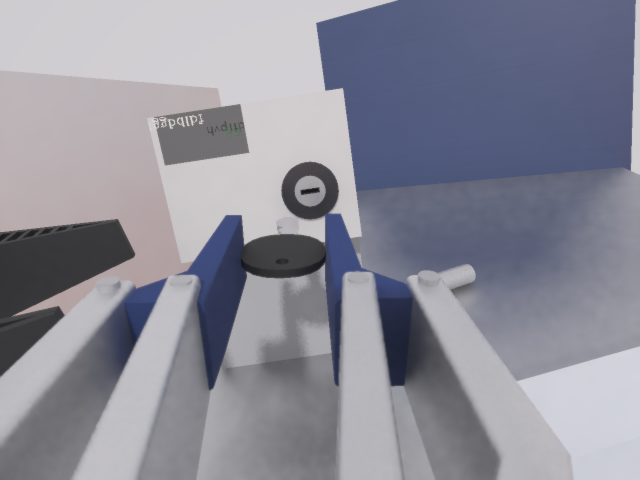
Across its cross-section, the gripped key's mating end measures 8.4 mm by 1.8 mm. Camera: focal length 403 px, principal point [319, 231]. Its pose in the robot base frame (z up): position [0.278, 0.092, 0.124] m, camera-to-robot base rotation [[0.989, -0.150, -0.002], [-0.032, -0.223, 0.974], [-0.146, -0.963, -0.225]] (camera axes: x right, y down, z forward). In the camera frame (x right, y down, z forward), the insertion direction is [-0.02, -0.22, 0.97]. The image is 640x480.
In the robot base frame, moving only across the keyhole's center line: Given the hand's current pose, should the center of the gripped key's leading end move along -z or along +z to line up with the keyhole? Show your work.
Move right ≈ 8.9 mm, along [0.99, -0.01, -0.15]
Move toward the bottom of the picture ≈ -7.1 mm, along [-0.15, 0.00, -0.99]
z: 8.9 × -0.15 + -7.1 × -0.99 = 5.7 mm
=> +z
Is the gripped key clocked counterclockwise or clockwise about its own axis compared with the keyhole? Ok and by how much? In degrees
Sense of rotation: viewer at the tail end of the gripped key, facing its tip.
clockwise, 8 degrees
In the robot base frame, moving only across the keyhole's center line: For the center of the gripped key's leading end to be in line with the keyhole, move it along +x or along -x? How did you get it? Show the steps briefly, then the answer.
Move right ≈ 8.9 mm, along [0.99, -0.01, -0.15]
Move toward the bottom of the picture ≈ -7.1 mm, along [-0.15, 0.00, -0.99]
x: 8.9 × 0.99 + -7.1 × -0.15 = 9.9 mm
=> +x
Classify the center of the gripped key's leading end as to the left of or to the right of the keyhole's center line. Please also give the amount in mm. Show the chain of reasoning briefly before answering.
Tip at [288, 219], keyhole at [310, 191]
Gap along the axis ≈ 30.9 mm
Pushed straight in, it lands at [291, 206]
Its miss has a component of 18.8 px left
Scale that way ≈ 2.13 px/mm
Offset = 18.8 / 2.13 = 8.8 mm
=> left, 8.8 mm
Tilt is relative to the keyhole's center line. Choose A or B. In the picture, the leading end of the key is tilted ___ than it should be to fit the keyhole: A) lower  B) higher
B
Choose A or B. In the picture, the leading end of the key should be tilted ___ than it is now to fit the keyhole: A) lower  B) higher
A
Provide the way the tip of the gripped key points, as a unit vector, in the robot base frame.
[0.03, 0.99, 0.16]
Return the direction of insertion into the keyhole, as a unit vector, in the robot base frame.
[0.01, 1.00, 0.00]
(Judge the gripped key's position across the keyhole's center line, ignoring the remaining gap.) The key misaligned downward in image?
Yes
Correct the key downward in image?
No
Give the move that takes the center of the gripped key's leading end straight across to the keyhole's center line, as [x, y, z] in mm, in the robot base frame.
[9.8, -0.1, 5.8]
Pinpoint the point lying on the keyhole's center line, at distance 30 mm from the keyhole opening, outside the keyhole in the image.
[310, 200]
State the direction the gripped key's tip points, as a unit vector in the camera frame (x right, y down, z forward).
[-0.03, -0.38, 0.93]
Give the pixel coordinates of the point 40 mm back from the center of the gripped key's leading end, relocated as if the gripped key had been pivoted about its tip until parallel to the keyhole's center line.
[281, 244]
